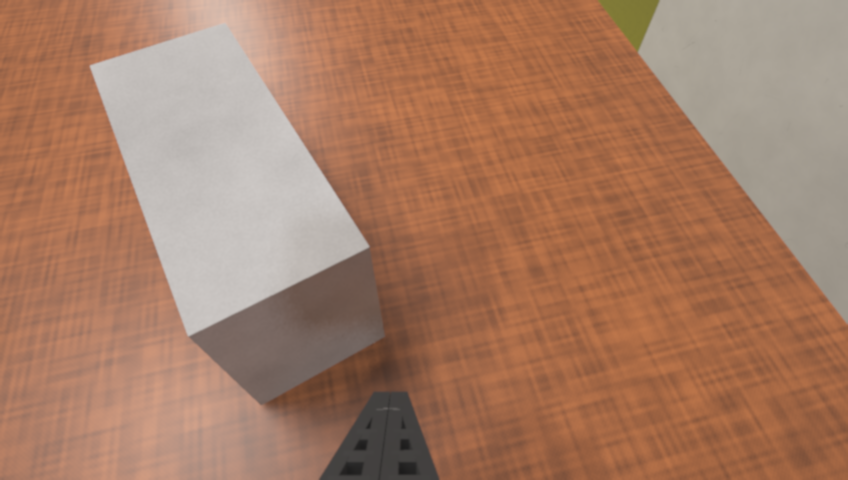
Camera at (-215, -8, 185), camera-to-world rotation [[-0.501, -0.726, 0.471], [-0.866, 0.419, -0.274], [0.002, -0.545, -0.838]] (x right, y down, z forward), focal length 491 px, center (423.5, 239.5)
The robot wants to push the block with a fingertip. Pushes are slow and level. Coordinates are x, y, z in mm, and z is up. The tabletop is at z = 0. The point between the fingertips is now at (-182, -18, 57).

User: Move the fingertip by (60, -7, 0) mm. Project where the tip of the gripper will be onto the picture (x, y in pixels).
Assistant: (321, 225)

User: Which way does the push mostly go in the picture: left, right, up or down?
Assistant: up

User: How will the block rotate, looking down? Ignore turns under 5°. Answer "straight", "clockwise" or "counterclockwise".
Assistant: counterclockwise

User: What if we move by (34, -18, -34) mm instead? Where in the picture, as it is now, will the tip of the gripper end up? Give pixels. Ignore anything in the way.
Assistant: (397, 318)
